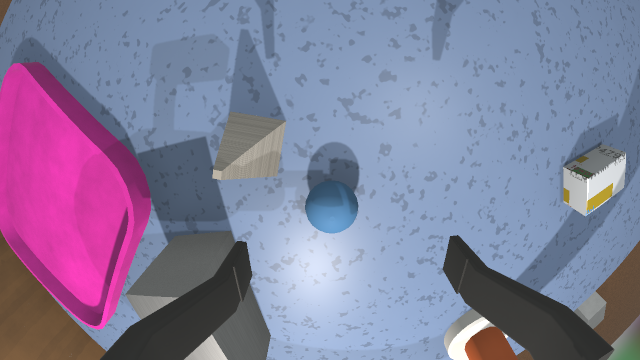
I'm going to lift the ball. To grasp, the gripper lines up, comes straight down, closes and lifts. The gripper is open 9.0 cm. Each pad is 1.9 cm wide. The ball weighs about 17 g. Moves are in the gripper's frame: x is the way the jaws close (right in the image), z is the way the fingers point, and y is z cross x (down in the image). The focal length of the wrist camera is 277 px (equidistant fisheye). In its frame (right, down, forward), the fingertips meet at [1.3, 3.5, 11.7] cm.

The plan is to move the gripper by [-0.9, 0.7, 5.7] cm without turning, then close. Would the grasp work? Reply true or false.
false

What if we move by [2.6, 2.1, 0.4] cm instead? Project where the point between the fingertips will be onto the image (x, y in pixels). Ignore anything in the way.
[400, 286]

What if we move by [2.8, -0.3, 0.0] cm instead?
[413, 249]

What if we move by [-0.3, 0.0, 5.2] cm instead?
[338, 209]

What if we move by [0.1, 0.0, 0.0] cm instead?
[353, 259]
